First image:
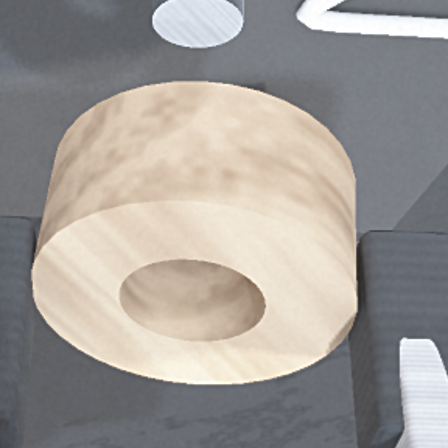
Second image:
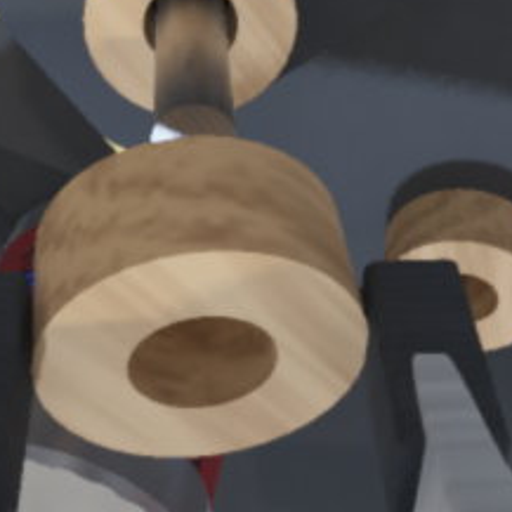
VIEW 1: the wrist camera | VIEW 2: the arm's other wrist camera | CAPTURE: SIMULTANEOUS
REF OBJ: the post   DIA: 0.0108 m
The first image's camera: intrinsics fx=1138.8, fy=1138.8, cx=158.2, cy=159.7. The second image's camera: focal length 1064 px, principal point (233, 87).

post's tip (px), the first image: (197, 21)
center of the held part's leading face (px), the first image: (203, 184)
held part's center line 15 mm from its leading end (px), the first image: (192, 298)
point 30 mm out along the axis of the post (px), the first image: (192, 252)
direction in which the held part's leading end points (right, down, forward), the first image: [0.10, -0.76, 0.64]
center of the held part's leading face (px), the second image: (189, 245)
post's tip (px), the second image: (194, 141)
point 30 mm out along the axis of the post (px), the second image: (199, 293)
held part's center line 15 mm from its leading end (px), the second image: (202, 360)
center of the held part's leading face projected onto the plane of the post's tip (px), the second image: (186, 142)
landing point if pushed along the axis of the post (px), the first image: (205, 22)
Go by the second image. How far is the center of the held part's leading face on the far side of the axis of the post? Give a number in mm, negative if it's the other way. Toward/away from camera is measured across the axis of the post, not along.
0
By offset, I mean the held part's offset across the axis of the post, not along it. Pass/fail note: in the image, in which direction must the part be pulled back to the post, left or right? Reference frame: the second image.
Right
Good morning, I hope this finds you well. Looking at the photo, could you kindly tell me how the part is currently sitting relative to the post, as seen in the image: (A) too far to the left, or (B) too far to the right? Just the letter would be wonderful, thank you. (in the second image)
A
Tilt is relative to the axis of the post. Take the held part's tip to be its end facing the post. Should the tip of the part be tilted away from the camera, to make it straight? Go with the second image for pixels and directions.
Yes
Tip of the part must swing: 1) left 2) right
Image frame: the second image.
2
